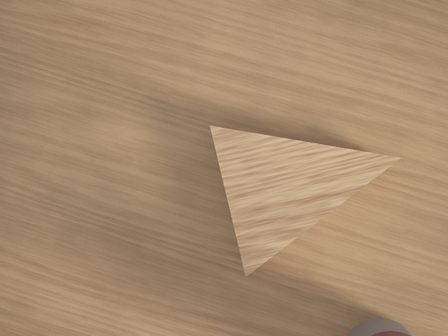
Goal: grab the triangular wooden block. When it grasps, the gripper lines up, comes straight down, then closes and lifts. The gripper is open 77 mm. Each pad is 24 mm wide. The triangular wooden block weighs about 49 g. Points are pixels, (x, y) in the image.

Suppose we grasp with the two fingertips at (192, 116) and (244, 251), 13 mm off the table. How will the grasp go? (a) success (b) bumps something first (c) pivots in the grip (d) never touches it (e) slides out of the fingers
b
